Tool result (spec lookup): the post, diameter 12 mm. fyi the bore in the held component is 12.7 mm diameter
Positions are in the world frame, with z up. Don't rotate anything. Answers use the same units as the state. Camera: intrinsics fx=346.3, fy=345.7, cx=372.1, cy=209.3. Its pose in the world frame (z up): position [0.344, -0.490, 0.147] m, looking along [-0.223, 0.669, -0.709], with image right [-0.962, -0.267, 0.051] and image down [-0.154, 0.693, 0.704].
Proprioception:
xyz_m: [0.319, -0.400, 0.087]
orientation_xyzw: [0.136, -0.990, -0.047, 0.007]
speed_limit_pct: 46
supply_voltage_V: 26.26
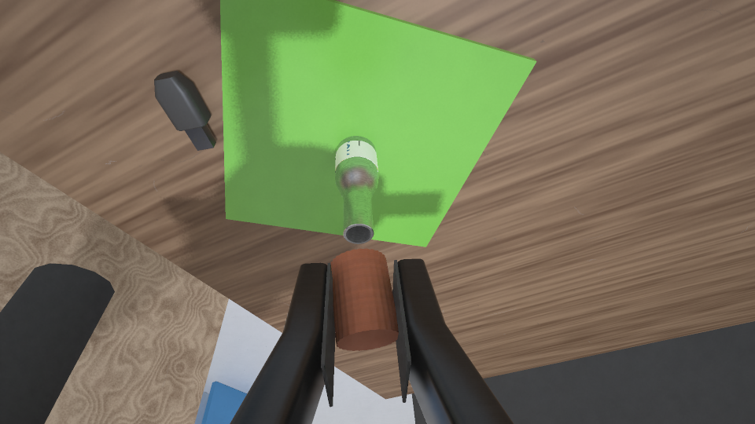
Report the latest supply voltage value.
26.26 V
